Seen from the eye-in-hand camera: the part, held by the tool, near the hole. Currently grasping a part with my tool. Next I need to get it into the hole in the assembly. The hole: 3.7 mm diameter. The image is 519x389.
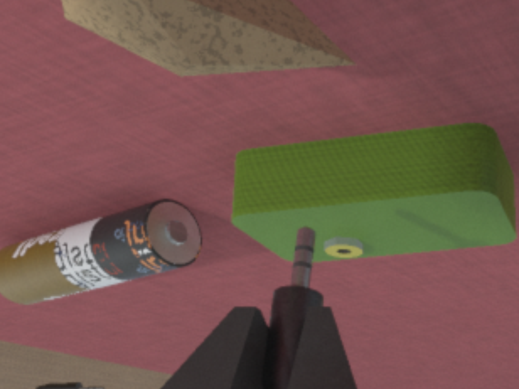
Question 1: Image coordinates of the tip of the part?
(307, 229)
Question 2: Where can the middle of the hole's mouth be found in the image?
(344, 251)
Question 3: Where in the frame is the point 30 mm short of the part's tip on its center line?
(288, 378)
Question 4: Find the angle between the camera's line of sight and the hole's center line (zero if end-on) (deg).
70°
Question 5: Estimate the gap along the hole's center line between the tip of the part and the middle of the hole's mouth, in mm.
11.2 mm
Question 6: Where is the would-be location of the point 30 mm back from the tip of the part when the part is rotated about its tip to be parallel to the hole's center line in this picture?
(301, 383)
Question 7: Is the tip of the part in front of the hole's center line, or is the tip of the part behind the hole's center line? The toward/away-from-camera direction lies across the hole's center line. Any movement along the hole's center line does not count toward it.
in front
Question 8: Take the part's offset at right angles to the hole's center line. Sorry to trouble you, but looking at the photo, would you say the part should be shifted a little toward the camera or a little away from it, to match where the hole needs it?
away
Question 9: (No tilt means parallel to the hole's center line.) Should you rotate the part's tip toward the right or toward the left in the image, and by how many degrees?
Toward the left, 4°
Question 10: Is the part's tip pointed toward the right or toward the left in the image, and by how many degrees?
Toward the right, 4°
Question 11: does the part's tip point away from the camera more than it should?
yes
